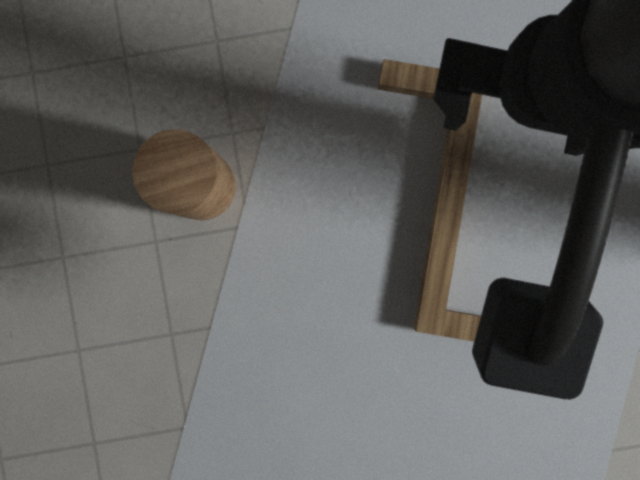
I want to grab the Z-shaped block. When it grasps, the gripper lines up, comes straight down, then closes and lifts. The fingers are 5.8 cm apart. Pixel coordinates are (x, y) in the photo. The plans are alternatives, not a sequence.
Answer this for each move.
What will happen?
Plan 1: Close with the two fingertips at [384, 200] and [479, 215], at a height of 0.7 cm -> It's held firmly, and lifts cleanly.
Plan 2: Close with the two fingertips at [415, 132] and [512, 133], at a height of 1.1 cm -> It's held firmly, and lifts cleanly.
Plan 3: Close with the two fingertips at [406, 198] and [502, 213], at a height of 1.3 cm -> It's held firmly, and lifts cleanly.
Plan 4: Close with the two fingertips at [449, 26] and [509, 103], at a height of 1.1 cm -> A finger catches its edge, and pushes it aside.
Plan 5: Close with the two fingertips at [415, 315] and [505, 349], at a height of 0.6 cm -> A finger hits the Z-shaped block on the way in.
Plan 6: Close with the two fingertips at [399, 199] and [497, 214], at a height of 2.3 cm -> The fingers miss it, and close on air.
